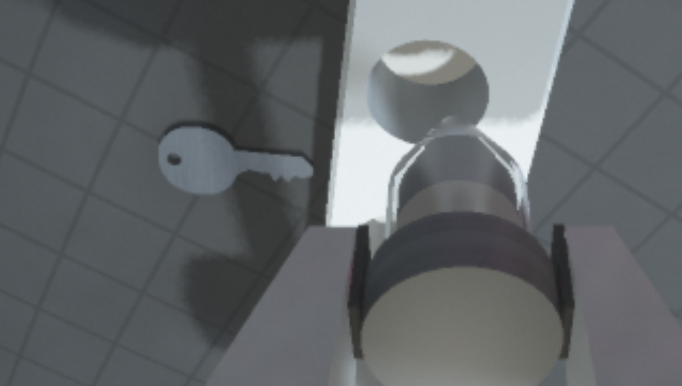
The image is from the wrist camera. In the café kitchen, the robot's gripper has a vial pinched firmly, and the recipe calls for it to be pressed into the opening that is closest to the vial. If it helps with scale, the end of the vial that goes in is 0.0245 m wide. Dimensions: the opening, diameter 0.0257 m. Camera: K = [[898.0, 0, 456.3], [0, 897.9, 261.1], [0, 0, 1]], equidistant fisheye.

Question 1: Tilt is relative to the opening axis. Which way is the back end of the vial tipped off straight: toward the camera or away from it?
The back end is tipped toward the camera.
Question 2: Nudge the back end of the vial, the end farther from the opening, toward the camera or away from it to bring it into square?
Away from it
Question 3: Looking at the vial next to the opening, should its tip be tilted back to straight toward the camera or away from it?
Its tip should be tilted back toward the camera.
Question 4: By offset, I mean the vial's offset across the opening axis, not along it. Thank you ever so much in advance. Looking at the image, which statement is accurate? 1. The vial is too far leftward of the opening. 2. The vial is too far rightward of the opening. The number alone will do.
2
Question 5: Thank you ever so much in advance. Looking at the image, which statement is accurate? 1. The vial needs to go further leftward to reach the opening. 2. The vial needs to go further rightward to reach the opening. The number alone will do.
1
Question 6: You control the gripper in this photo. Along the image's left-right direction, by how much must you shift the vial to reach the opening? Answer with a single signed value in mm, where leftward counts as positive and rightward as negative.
+5.7 mm
